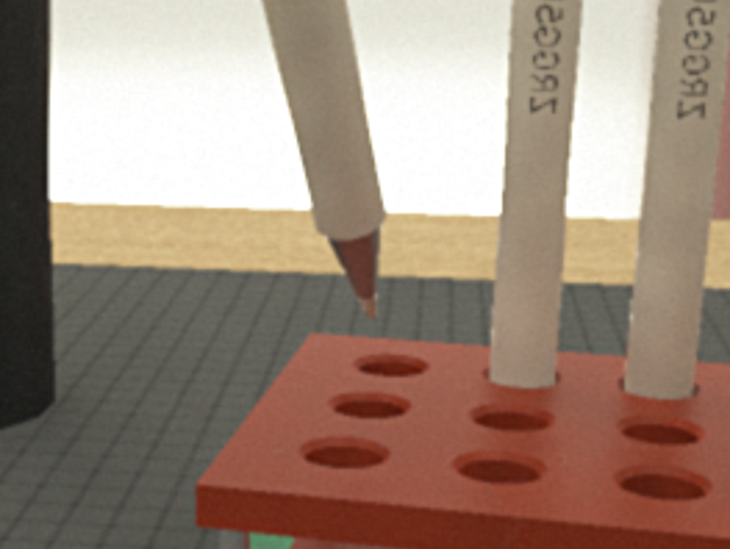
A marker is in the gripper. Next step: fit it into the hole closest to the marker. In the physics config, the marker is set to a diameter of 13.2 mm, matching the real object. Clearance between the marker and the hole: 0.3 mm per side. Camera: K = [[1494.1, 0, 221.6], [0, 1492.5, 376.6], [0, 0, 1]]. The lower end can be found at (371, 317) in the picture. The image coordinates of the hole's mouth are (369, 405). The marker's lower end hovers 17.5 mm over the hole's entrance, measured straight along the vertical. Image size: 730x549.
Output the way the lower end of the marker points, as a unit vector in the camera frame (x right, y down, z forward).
[0.23, 0.72, 0.66]
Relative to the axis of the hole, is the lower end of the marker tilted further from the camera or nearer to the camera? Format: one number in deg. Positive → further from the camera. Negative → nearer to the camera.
26
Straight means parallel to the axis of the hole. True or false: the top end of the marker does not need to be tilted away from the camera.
False
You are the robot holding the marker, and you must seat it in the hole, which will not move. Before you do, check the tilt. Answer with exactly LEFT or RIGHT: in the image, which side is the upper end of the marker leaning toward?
LEFT
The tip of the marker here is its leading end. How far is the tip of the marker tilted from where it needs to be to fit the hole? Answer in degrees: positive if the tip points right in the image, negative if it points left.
+11°
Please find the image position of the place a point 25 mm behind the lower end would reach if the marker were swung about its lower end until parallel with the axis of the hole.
(376, 186)
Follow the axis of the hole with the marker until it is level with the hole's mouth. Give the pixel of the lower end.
(368, 404)
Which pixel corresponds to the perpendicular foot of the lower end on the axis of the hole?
(372, 317)
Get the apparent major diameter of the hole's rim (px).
71
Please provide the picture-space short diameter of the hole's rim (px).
23
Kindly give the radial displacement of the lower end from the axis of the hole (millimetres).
0.2
